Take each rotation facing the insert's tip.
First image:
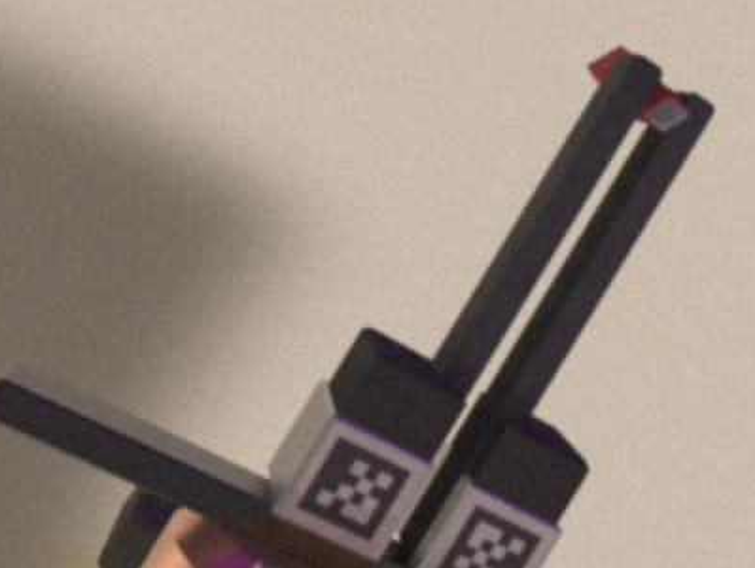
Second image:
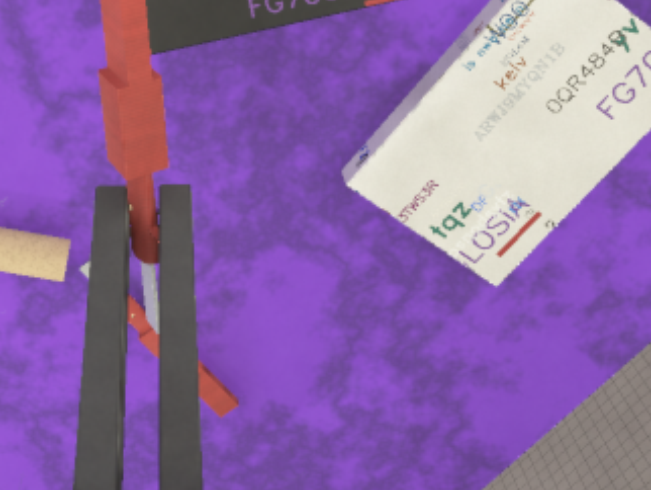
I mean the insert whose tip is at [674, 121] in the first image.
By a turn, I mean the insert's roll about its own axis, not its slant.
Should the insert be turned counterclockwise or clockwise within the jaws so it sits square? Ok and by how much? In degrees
counterclockwise, 25 degrees
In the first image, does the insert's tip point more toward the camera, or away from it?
toward
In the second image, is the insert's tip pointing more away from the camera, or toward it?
away
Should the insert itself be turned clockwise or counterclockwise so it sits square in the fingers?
counterclockwise
